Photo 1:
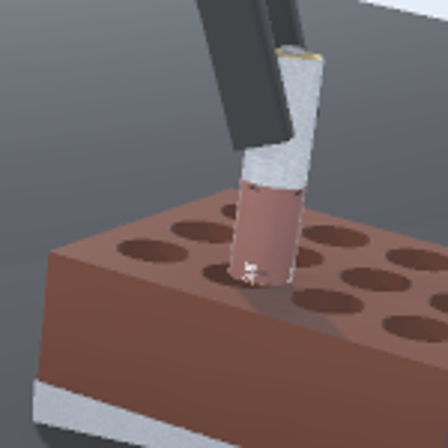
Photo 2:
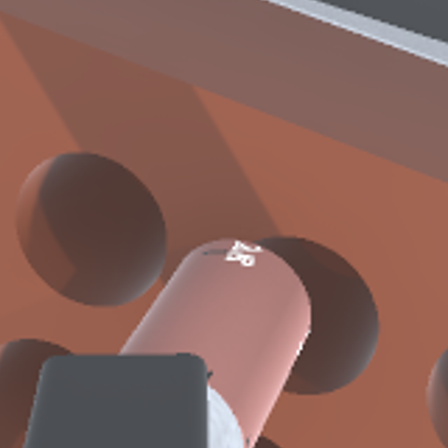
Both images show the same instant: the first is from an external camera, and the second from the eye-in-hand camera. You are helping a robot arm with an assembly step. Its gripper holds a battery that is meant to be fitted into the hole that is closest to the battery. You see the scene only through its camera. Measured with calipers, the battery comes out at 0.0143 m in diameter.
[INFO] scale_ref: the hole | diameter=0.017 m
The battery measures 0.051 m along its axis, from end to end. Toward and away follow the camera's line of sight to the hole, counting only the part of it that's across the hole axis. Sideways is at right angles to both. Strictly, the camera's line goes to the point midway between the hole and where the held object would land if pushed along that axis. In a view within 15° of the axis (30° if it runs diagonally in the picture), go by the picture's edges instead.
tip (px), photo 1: (260, 278)
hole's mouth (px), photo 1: (238, 275)
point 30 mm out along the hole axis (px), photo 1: (254, 144)
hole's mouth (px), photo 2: (294, 316)
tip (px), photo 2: (242, 302)
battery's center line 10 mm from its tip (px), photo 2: (209, 358)
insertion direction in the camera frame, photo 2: [0.32, -0.23, 0.92]
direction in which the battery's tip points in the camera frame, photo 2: [0.32, -0.32, 0.89]
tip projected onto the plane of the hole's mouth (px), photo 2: (244, 298)
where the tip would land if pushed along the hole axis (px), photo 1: (260, 281)
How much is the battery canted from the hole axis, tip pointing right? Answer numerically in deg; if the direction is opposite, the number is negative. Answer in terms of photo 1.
-1
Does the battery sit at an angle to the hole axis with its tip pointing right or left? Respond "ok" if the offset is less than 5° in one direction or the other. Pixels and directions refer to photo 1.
ok
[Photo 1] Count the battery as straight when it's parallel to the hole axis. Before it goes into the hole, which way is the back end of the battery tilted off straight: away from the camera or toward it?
The back end is tilted 5° away from the camera.
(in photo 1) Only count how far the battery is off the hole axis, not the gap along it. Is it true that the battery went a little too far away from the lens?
No
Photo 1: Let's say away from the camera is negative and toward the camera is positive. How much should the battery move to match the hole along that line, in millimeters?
-2.2 mm
